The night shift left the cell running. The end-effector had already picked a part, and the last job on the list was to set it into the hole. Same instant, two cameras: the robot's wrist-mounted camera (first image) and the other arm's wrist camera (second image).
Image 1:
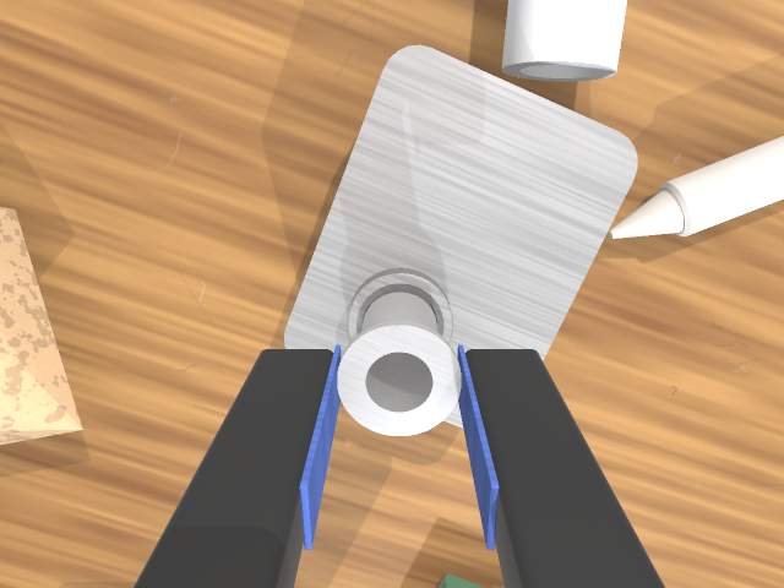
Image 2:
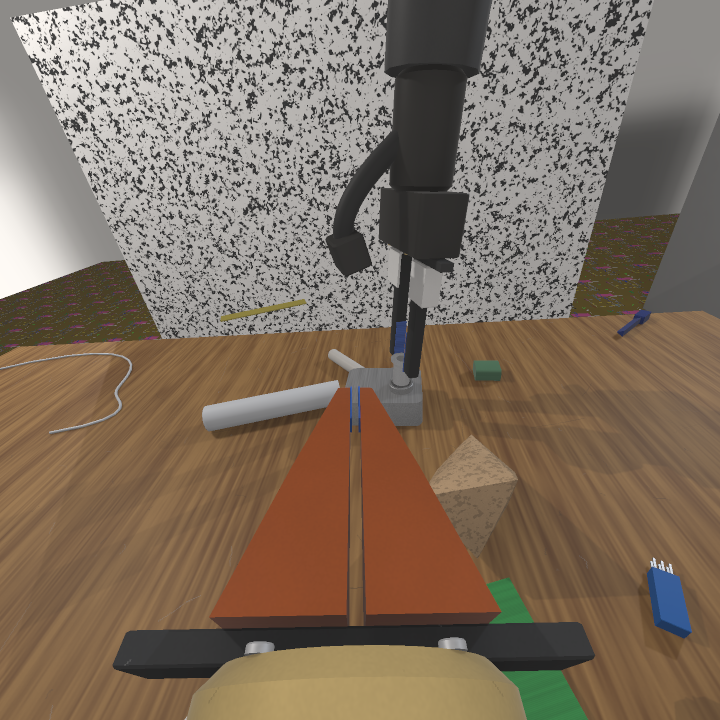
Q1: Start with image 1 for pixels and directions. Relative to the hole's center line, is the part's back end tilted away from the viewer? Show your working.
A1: Leading end at [399, 327]
20 mm back along its center line: [399, 369]
If it were straight, that would be at [399, 359]
The difference has a component of 10.5 px away from the viewer
At about 5.32 px/mm, that's 10.5 / 5.32 = 2.0 mm
Its back end leans asin(2.0 / 20) = 6° that way, so its leading end points toward the viewer
Final answer: Yes
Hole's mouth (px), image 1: [400, 326]
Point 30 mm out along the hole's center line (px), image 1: [400, 379]
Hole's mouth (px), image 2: [400, 381]
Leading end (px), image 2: [400, 381]
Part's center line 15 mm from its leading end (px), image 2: [401, 367]
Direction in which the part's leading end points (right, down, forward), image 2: [0.00, 0.86, 0.51]
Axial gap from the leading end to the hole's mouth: 0.9 mm
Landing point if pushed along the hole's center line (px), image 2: [400, 382]
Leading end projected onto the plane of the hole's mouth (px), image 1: [399, 325]
